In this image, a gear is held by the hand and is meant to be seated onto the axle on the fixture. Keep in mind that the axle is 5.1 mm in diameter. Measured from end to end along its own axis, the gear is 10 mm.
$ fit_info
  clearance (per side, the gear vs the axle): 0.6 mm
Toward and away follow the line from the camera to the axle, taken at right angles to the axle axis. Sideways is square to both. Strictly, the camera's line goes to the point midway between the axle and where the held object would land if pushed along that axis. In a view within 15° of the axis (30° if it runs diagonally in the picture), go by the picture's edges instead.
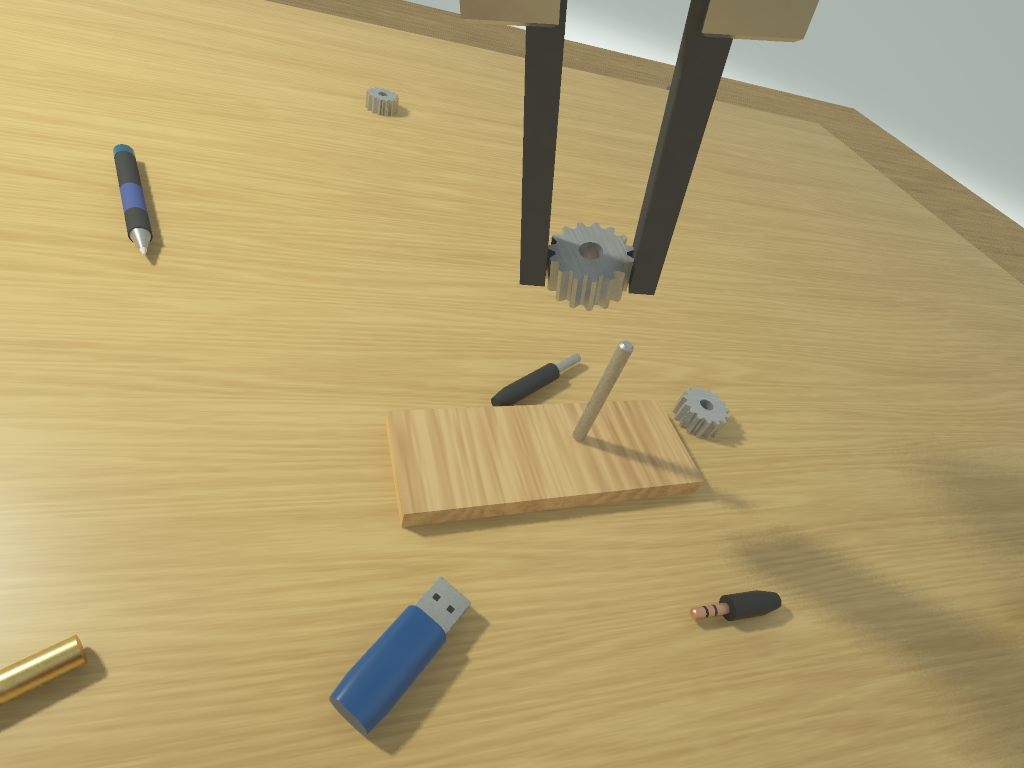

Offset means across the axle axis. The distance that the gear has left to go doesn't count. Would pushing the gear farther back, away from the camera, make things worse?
No

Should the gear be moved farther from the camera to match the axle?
Yes

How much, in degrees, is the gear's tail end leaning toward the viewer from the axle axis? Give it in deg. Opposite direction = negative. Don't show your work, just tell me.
15

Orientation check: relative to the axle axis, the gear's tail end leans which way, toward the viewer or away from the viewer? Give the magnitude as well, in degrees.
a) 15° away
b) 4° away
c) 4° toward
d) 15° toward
d

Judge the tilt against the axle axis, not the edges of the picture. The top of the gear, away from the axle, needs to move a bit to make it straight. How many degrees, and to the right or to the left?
9° to the right

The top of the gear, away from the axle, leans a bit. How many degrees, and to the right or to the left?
9° to the left
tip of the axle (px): (627, 344)
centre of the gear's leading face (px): (586, 280)
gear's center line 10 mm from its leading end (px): (590, 251)
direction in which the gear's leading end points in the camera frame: [-0.01, 0.57, 0.82]
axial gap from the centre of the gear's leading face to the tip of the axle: 27.5 mm
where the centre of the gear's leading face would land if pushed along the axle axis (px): (555, 353)
